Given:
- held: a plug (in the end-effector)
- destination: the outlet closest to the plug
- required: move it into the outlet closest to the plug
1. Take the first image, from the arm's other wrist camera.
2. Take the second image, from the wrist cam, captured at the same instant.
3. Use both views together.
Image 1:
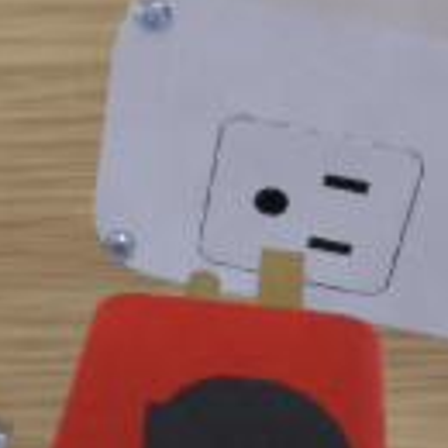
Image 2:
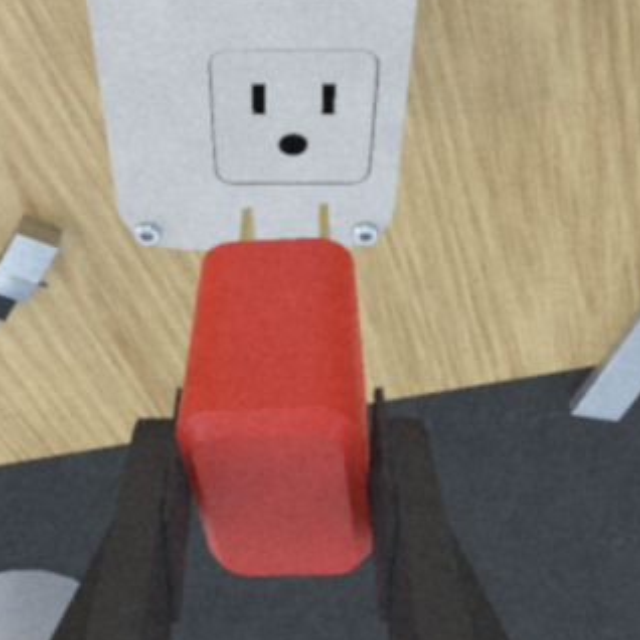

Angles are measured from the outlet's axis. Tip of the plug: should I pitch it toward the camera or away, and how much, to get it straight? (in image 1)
Toward, 2°

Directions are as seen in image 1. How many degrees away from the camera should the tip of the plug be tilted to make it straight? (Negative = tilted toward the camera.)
-2°

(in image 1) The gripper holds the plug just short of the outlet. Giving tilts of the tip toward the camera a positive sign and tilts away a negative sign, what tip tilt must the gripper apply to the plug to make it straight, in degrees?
+2°

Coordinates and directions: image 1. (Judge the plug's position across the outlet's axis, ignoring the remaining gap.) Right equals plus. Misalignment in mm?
-7.9 mm

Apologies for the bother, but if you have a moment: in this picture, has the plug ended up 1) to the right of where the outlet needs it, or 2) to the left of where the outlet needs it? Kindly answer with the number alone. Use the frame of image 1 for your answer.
2

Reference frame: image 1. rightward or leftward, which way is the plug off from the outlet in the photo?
leftward

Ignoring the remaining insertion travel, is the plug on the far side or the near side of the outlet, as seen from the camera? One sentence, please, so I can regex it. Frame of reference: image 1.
It is on the near side.

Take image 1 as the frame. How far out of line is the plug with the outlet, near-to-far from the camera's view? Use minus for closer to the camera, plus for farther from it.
-1.3 mm

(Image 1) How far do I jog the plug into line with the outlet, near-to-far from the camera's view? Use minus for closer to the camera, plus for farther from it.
+1.3 mm

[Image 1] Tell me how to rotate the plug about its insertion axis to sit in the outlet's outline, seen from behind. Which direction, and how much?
Clockwise, 6 degrees

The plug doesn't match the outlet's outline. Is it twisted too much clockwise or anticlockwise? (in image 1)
anticlockwise

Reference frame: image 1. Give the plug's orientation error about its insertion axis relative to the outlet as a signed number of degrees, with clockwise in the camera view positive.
-6°
